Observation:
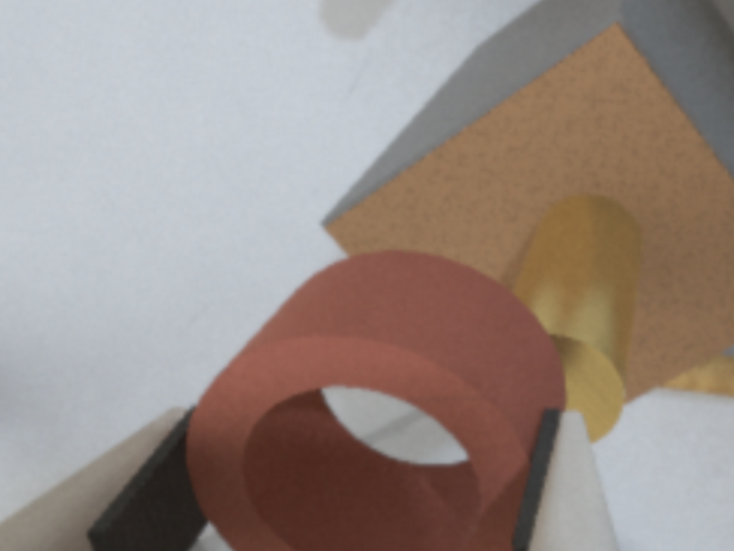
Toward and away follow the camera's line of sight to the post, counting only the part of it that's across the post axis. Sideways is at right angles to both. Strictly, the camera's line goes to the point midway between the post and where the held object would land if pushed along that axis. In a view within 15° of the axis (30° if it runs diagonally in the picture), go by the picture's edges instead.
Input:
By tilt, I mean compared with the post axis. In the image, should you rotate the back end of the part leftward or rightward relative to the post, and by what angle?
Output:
Rightward, 2°
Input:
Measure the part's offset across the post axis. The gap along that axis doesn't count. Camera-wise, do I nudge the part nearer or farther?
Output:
farther
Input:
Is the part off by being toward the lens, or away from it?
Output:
Toward the lens, 0.8 mm.
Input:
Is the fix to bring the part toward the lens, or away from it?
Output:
Away from the lens, 0.8 mm.
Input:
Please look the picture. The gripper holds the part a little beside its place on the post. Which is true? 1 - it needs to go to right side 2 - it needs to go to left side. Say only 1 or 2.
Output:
1
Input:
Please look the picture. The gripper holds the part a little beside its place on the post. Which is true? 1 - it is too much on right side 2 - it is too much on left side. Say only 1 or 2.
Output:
2
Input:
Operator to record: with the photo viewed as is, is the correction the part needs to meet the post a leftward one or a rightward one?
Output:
Rightward
